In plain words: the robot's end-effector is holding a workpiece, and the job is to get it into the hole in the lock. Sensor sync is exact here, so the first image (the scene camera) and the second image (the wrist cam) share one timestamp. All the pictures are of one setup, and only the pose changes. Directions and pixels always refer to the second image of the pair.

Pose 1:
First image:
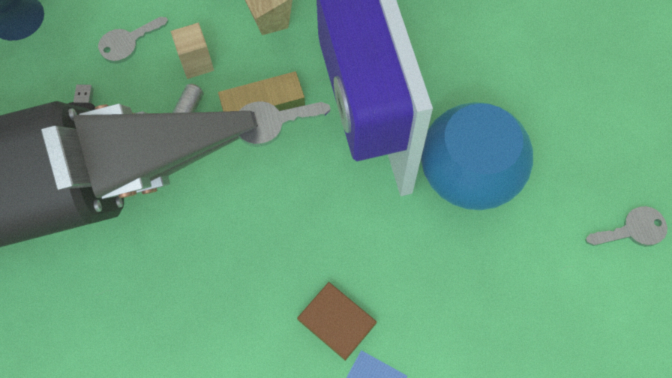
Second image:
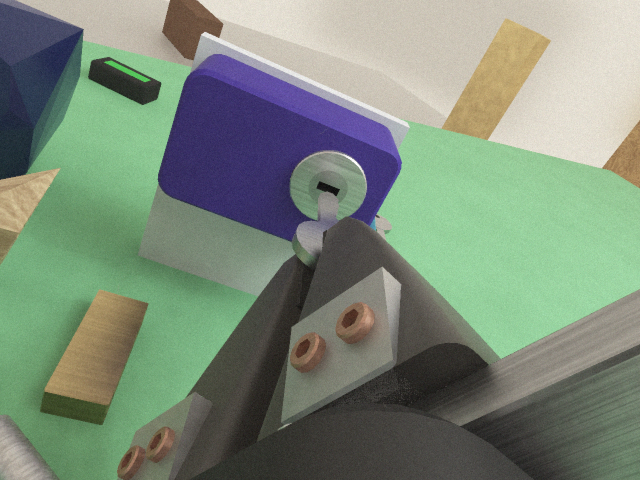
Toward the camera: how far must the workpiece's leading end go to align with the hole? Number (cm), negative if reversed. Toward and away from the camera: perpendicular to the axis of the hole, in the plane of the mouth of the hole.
0.01
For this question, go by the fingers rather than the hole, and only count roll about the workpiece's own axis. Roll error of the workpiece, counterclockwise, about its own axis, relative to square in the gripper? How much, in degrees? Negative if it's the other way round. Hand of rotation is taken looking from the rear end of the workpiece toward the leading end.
24

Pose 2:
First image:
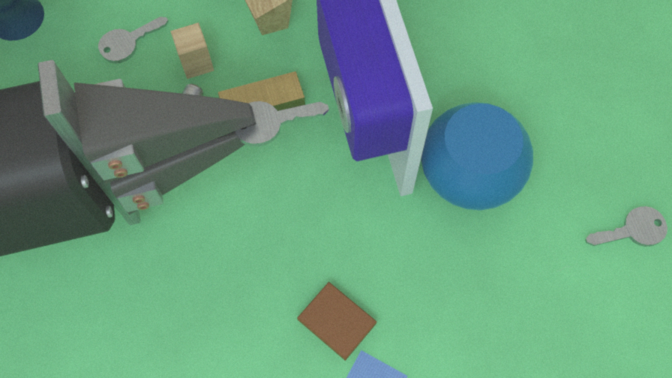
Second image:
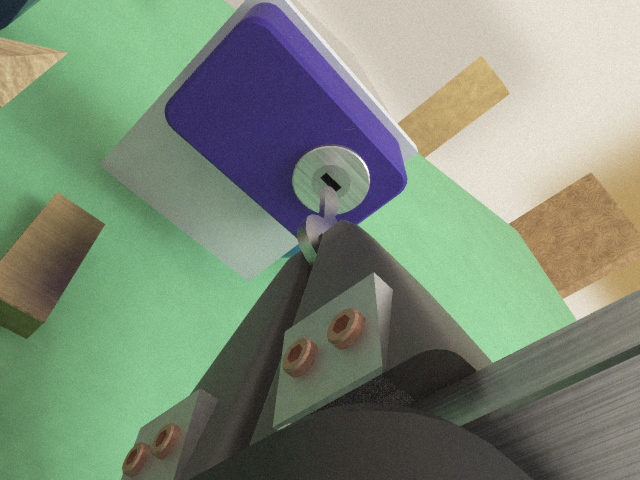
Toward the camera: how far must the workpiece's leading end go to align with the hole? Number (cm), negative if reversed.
0.00
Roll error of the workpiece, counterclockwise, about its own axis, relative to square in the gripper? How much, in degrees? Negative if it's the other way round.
0
